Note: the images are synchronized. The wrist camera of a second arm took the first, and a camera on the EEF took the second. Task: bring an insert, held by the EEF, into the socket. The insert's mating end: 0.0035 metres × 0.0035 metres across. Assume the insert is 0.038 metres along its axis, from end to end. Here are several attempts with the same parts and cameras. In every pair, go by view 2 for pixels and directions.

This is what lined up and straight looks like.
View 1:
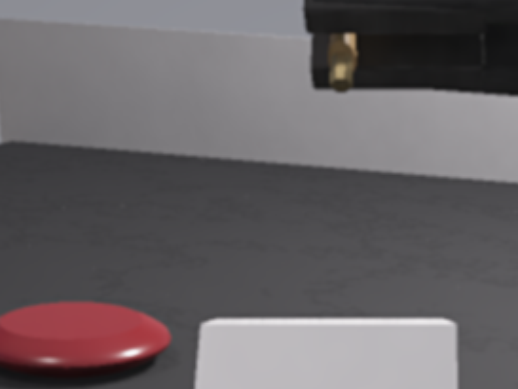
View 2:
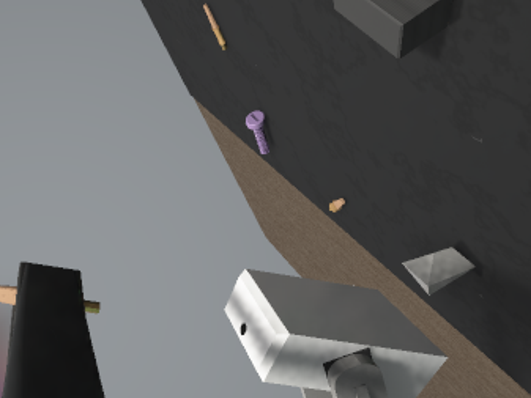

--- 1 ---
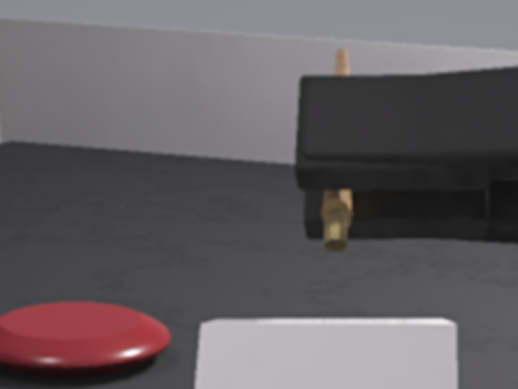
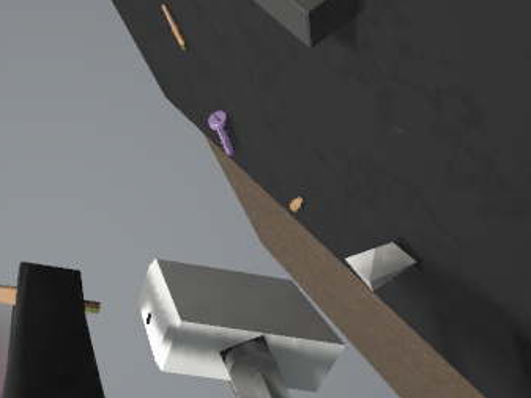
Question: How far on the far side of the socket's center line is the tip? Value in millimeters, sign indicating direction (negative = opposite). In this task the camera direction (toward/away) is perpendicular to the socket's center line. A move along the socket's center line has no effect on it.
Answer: -0.7
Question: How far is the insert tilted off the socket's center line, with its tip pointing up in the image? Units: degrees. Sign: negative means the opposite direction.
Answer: 0
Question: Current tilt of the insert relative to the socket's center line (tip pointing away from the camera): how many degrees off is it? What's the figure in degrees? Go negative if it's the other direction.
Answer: 0
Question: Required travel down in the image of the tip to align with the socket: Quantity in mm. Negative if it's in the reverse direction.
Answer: 1.2
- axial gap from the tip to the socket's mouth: 16.6 mm
